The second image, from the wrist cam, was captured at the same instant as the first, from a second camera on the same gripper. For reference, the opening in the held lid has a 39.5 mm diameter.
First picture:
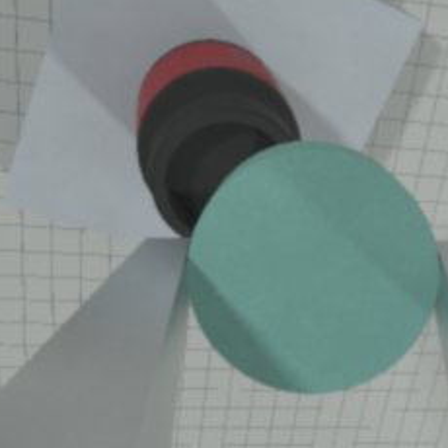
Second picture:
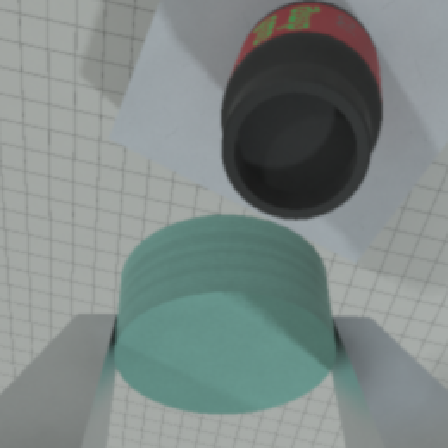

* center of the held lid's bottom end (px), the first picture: (310, 253)
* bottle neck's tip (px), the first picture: (228, 183)
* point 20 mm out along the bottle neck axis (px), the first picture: (237, 217)
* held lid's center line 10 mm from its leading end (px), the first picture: (312, 265)
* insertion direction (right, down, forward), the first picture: [-0.19, -0.50, 0.84]
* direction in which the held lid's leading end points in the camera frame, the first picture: [-0.03, -0.27, 0.96]
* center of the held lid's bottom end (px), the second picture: (223, 287)
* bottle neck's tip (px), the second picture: (294, 154)
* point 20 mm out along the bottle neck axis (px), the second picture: (289, 191)
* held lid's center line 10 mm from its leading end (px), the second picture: (224, 326)
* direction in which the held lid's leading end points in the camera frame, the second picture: [-0.02, -0.84, 0.55]
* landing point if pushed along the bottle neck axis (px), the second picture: (251, 174)
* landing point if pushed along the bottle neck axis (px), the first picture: (271, 156)
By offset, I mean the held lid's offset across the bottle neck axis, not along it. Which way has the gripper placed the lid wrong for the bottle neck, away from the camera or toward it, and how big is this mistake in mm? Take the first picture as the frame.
Toward the camera, 3.3 mm.
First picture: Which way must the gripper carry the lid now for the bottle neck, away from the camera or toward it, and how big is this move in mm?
Away from the camera, 3.3 mm.
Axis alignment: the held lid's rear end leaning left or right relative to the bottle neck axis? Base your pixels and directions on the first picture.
left
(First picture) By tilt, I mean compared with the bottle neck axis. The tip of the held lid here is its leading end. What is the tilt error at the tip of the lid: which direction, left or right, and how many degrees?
Right, 5°
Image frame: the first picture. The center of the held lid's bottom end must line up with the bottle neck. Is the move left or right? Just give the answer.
left
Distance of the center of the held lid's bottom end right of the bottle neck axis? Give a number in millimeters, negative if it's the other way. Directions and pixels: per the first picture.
+12.2
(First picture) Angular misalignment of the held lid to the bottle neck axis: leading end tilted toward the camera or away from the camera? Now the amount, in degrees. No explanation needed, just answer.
17 degrees away
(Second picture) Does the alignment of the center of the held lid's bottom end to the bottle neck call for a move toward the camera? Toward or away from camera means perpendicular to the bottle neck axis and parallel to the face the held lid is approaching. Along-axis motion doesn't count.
yes
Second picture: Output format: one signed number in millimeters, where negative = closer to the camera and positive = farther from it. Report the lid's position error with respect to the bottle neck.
7.8
